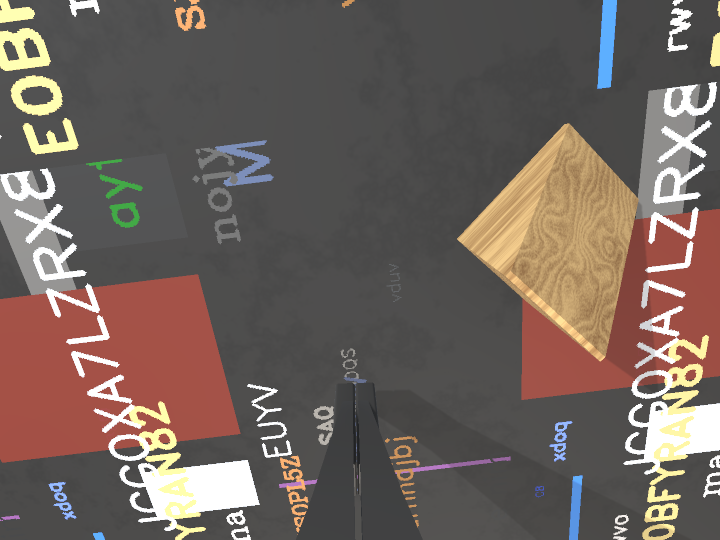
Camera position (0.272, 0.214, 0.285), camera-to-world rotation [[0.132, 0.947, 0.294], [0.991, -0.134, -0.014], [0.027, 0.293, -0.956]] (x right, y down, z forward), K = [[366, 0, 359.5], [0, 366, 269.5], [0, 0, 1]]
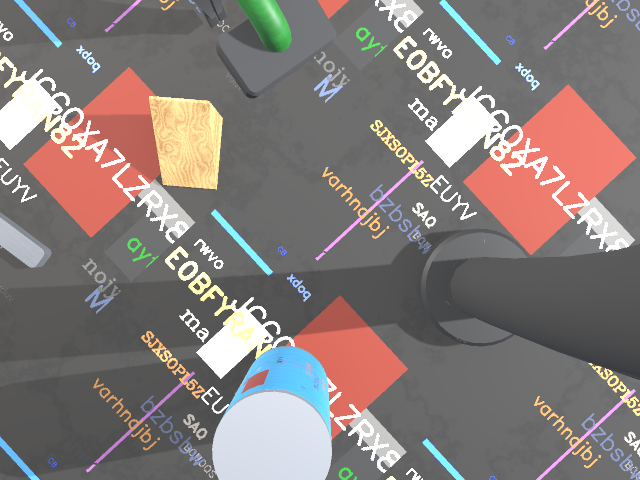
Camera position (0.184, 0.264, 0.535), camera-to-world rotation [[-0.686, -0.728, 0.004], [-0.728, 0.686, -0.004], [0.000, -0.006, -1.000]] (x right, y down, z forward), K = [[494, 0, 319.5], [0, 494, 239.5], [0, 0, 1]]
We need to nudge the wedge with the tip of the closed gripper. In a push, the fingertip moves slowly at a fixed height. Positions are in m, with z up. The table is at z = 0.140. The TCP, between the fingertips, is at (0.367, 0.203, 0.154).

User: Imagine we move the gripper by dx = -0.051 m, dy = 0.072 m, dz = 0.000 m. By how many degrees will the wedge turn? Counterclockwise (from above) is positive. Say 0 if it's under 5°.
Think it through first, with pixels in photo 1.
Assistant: The push goes from (355, 396) to (526, 257).
In photo 1, it goes mostly right.
The center of mass is at (550, 244). Projected to the push's height, it's at (545, 242).
The push's line passes through the center of mass.
Pushing right, through the center of mass, slides it with almost no turn.
Answer: 0

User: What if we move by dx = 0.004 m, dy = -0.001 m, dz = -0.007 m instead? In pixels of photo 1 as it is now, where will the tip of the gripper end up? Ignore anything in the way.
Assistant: (353, 395)

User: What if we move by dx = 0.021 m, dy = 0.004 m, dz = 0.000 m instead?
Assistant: (370, 436)
